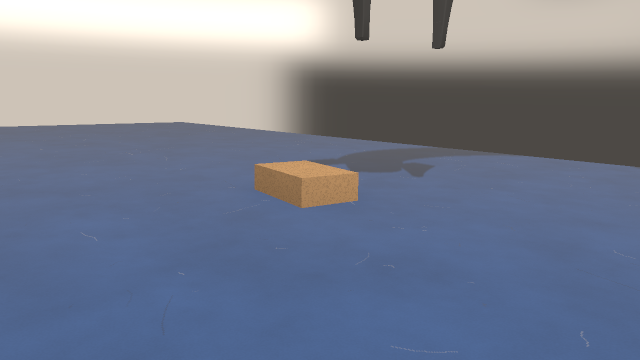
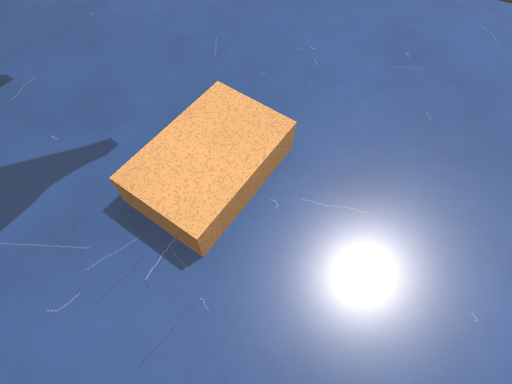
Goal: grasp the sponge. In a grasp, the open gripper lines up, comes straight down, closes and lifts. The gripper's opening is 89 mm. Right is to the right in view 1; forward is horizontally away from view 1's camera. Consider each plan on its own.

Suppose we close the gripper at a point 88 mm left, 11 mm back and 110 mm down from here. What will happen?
The fingers miss it, and close on air.

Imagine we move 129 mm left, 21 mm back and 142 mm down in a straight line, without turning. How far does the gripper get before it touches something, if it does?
About 157 mm

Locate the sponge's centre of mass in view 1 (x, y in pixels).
[303, 181]

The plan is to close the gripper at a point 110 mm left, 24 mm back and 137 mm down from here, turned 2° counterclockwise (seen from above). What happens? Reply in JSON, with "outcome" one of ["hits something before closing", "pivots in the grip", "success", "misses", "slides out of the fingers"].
{"outcome": "hits something before closing"}

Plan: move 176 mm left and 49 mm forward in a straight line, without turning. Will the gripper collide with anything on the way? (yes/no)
no

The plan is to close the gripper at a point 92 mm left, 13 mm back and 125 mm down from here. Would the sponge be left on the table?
No

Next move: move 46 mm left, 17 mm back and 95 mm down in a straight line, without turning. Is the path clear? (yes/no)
yes

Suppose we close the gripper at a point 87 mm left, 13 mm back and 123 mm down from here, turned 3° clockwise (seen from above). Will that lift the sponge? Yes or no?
Yes

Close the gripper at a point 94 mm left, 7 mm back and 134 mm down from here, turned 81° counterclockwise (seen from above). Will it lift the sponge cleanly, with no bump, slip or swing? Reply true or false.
false

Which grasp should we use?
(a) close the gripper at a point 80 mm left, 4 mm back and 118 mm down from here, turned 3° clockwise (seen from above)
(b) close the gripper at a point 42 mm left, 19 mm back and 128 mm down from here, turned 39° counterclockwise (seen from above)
(a)

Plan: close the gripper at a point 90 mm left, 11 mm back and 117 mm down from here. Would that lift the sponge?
Yes

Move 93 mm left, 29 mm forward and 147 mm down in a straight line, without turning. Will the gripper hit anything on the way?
Yes

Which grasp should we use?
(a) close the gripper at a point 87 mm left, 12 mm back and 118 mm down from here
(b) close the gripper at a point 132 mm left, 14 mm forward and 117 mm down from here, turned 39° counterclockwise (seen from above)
(a)

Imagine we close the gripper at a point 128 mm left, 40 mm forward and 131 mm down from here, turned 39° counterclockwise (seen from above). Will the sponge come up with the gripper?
No

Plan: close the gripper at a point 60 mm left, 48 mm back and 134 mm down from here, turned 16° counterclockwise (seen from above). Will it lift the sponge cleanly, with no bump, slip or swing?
No

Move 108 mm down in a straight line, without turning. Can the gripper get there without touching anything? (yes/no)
yes

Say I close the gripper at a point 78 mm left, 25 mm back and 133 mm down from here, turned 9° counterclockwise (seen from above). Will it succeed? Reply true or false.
true
